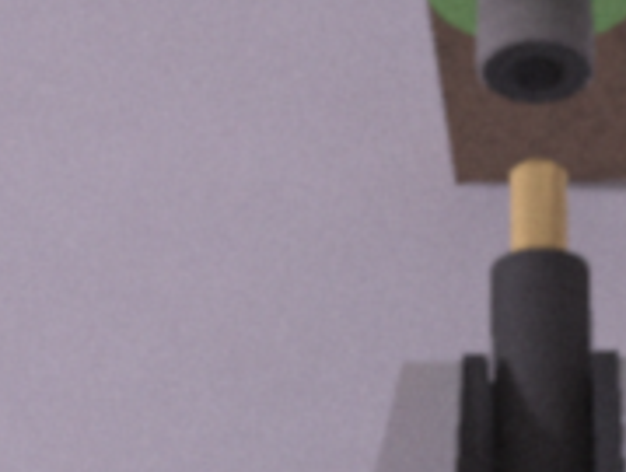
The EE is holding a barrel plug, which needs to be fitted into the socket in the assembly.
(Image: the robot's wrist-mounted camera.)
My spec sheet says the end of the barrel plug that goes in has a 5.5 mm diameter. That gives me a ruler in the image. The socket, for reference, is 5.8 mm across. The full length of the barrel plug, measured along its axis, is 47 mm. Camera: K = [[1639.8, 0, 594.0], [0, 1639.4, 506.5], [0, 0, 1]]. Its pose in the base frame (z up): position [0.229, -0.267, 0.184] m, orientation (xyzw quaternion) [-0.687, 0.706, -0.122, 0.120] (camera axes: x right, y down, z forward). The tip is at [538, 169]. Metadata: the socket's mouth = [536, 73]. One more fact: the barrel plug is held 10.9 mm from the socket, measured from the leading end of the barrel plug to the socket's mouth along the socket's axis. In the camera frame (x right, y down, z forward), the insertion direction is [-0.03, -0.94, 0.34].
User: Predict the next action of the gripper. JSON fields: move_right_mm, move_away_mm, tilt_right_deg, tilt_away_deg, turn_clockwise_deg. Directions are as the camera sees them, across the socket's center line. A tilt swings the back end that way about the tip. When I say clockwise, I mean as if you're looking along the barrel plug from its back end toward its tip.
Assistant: {"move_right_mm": 0.0, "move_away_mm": 0.0, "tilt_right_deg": 0, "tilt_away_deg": 0, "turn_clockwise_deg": 0}
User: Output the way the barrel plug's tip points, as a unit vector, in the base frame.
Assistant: [1.00, 0.00, 0.00]
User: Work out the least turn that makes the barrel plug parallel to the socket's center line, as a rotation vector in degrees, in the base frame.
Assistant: [0, 0, 0]
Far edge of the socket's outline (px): [536, 90]
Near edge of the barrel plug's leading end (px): [538, 158]
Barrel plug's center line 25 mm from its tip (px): [542, 406]
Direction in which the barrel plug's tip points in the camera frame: [-0.03, -0.94, 0.34]
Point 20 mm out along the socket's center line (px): [539, 252]
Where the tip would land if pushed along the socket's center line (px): [536, 73]
